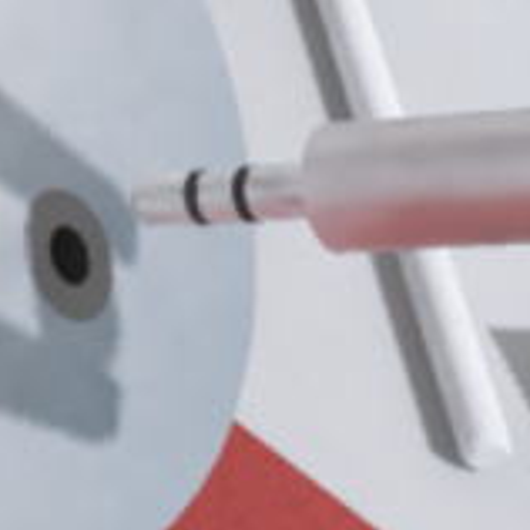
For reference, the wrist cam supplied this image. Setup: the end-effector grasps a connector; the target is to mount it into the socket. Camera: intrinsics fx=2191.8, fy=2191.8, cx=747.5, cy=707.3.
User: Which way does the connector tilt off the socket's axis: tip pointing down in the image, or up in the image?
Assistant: Up
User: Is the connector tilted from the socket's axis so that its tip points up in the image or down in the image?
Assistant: Up
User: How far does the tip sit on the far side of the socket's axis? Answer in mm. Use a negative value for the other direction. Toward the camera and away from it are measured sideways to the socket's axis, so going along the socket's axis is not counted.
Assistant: 1.0
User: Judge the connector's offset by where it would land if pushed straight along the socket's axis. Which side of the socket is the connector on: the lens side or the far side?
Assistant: the far side
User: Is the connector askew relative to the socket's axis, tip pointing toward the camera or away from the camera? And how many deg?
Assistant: Toward, 1°
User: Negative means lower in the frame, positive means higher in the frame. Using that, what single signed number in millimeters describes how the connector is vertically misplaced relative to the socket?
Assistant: +2.4 mm
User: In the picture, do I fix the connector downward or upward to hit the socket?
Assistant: Fix it downward in the picture.
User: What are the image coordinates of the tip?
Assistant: (143, 201)
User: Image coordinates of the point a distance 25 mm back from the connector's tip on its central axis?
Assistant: (494, 178)
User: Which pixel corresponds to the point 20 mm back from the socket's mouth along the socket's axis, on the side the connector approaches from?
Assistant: (327, 203)
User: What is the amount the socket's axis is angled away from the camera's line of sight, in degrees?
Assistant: 52°
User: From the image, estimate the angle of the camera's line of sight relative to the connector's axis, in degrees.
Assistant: 55°
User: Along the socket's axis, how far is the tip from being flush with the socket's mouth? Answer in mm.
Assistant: 6.0 mm
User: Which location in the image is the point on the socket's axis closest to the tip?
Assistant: (144, 240)
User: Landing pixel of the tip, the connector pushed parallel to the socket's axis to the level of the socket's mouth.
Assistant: (68, 216)
